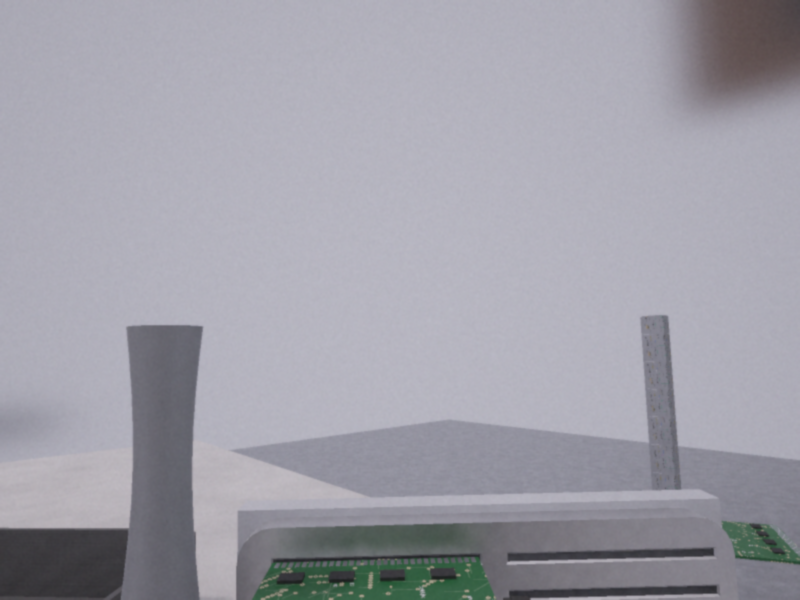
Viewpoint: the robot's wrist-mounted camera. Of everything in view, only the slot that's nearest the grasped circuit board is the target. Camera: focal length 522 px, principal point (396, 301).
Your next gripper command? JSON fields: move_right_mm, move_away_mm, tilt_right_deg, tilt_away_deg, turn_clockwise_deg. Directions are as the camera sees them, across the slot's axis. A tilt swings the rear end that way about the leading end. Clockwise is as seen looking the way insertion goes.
{"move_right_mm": 0.3, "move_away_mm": 0.0, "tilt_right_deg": -1, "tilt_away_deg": 0, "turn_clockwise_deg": 0}
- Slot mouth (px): (376, 561)
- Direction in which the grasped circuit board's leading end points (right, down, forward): [-0.01, 0.09, 1.00]

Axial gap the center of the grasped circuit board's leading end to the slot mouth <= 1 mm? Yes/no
Yes
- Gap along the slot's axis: 0.4 mm
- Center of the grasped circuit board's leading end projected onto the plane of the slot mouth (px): (375, 561)
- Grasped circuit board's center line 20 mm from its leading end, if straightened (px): (372, 592)
